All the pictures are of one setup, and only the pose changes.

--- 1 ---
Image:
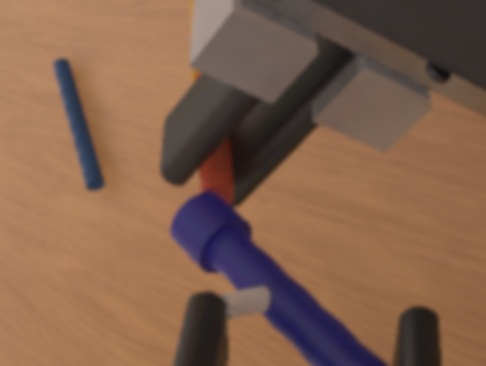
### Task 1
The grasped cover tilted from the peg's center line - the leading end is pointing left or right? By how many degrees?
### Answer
left, 33°
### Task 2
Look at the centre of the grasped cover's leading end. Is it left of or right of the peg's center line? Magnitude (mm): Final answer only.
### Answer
left, 4 mm
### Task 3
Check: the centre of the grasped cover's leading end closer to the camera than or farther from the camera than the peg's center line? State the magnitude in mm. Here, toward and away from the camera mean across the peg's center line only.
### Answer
farther, 1 mm
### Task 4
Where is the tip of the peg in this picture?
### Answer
x=217, y=197
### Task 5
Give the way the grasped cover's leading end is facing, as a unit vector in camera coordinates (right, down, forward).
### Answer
[-0.66, -0.48, 0.58]

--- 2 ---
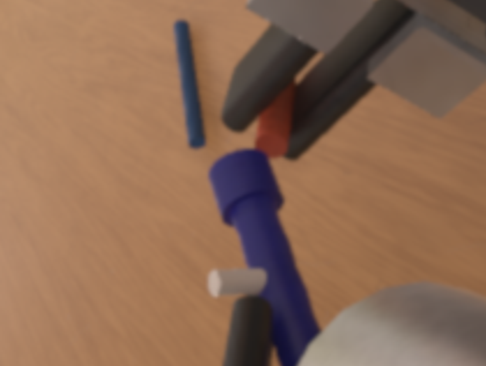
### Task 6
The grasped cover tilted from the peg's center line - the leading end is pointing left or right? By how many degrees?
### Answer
left, 25°
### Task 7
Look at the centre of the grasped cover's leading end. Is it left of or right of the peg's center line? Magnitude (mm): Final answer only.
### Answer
left, 5 mm
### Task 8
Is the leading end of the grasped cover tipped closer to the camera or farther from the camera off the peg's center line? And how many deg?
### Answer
closer, 11°
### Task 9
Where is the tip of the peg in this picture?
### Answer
x=270, y=146
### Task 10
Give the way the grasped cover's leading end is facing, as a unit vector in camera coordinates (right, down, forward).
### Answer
[-0.33, -0.76, 0.56]

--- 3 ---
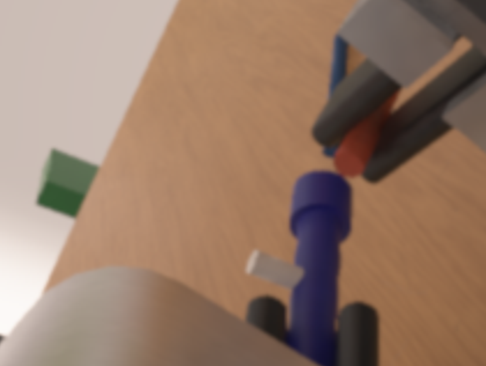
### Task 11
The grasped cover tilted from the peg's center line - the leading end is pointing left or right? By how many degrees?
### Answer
left, 15°
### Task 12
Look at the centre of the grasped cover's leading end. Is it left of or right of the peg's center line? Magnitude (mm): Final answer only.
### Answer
left, 2 mm
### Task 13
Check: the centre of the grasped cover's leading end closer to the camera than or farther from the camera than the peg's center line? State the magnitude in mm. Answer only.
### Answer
farther, 1 mm
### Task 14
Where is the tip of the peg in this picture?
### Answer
x=348, y=165
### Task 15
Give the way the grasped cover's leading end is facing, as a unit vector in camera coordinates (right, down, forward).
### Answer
[0.05, -0.60, 0.79]

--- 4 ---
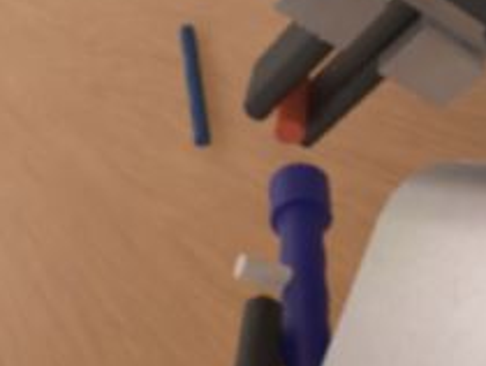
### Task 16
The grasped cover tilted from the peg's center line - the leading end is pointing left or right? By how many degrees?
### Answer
left, 7°
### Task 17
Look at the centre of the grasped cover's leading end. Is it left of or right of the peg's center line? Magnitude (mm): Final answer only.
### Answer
right, 3 mm
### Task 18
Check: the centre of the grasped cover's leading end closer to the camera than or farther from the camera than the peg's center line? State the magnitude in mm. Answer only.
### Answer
closer, 3 mm
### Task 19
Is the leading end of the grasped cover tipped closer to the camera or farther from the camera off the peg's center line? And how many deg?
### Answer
closer, 3°
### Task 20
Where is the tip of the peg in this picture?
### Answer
x=288, y=133
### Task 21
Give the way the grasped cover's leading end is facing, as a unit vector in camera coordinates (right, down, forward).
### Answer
[-0.06, -0.65, 0.76]
